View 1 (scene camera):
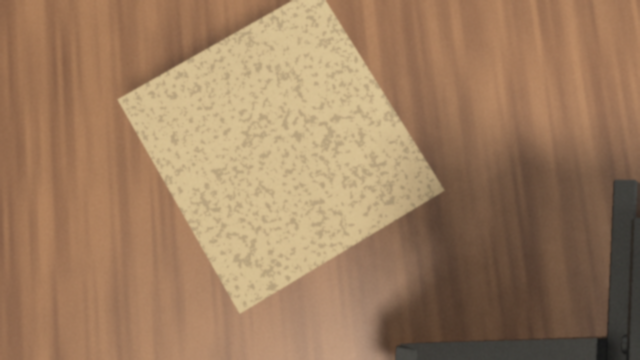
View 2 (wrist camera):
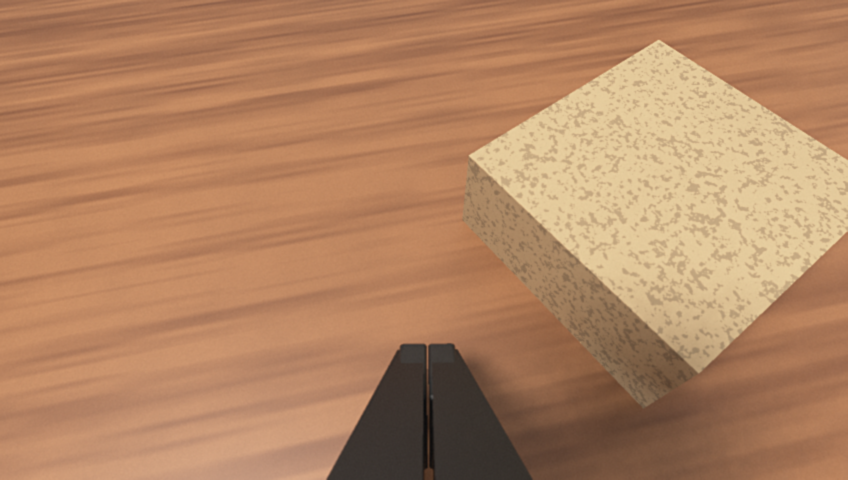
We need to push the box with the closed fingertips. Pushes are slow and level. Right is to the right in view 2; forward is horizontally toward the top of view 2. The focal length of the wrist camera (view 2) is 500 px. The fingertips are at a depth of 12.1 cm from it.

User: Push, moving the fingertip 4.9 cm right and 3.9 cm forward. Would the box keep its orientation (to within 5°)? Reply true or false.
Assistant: true
